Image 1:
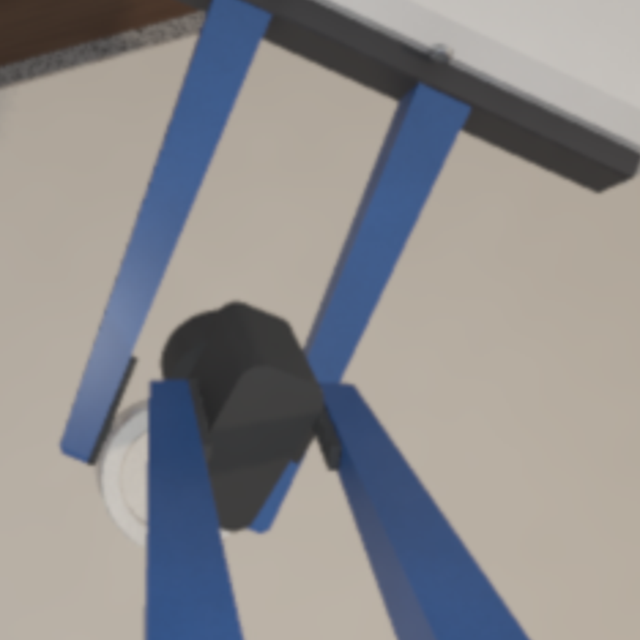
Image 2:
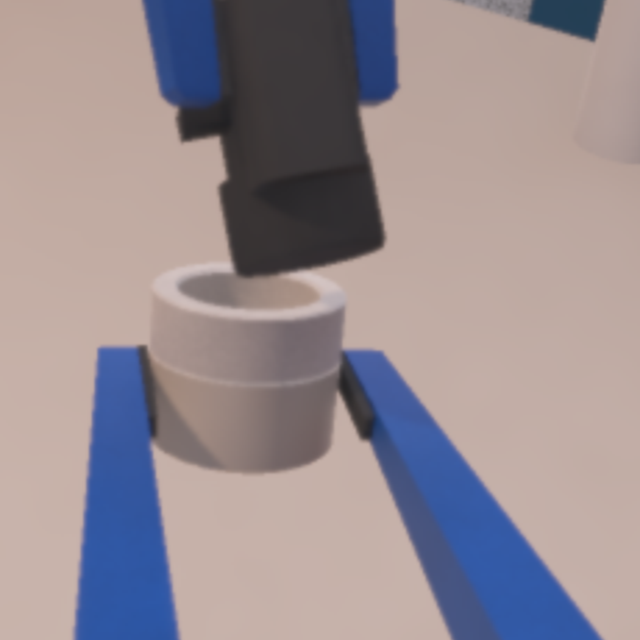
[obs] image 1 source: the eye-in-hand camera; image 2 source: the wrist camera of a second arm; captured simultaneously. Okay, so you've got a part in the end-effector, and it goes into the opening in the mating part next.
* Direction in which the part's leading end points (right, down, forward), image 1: [-0.10, -0.50, 0.86]
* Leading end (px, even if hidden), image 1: (216, 358)

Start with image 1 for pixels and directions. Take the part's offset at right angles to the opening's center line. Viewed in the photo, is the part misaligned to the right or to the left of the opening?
Right

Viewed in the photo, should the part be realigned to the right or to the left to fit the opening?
Left
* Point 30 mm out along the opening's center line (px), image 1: (201, 500)
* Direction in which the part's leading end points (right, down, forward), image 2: [0.18, 0.98, -0.04]
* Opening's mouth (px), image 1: (179, 479)
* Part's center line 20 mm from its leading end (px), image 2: (281, 109)
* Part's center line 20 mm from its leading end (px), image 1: (234, 414)
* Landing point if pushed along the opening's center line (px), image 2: (303, 337)

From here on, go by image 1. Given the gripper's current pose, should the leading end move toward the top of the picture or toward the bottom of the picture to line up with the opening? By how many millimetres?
22.4 mm down
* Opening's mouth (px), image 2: (249, 287)

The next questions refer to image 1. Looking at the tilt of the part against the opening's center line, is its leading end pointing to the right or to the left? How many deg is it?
1° left

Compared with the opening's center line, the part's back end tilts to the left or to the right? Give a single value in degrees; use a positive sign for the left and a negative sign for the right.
-1

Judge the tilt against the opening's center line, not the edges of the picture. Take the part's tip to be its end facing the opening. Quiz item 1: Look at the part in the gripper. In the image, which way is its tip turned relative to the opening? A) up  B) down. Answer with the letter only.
A
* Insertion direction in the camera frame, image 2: [-0.04, 0.93, 0.36]
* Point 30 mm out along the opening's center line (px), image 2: (263, 81)
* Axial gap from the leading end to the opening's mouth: 10.3 mm
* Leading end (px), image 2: (310, 261)
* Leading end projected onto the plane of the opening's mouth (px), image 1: (207, 358)
